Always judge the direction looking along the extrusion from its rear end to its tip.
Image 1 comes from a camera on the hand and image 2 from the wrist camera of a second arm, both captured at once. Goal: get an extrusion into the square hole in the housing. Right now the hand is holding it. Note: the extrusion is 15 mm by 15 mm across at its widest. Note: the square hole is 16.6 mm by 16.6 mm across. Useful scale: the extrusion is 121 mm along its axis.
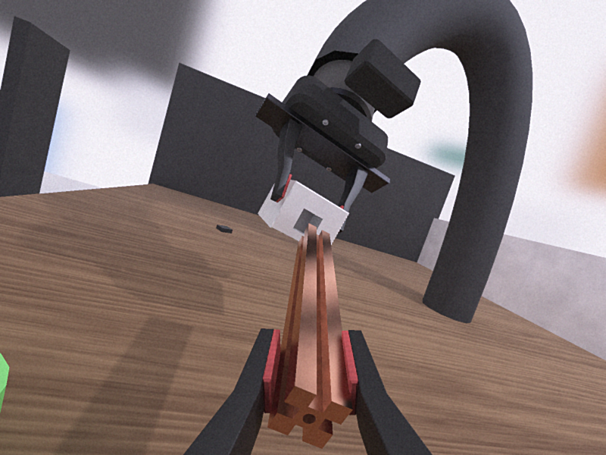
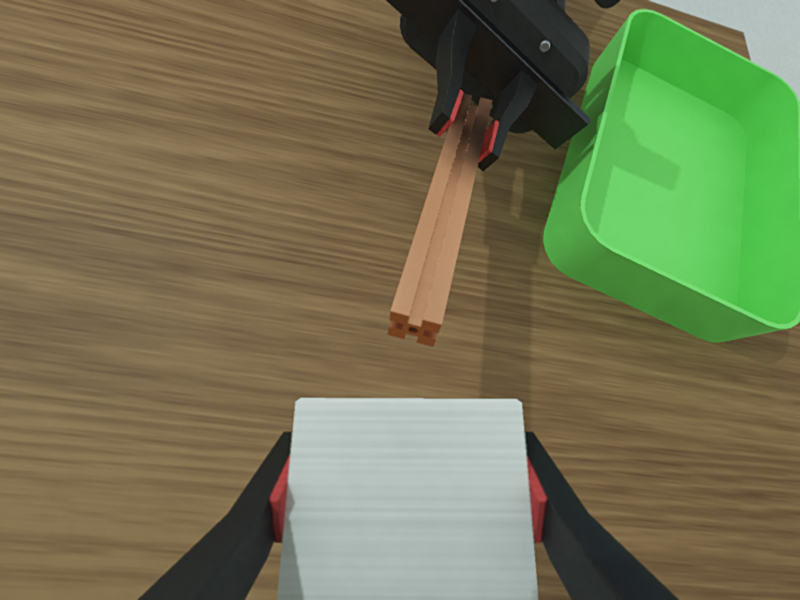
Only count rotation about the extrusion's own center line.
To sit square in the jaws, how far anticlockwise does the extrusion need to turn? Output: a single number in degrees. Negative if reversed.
27
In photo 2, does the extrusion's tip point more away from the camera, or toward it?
Toward
